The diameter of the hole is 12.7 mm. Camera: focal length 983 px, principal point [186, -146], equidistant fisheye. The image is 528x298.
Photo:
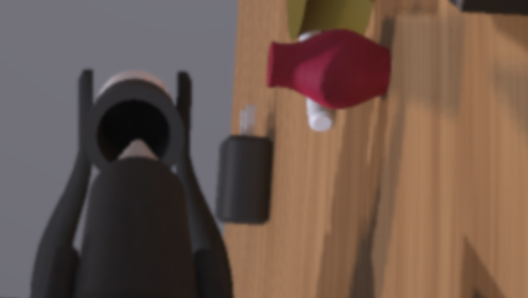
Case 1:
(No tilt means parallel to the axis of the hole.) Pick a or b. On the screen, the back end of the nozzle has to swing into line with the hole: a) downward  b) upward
b
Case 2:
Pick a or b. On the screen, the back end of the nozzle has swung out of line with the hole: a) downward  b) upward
a
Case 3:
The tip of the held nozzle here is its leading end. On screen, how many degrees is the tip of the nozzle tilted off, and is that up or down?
11°, up
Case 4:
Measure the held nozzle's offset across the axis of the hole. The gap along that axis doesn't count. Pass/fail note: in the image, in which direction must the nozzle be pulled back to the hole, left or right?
Left
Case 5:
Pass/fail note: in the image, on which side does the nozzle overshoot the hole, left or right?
Right
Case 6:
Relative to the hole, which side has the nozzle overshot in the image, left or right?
Right
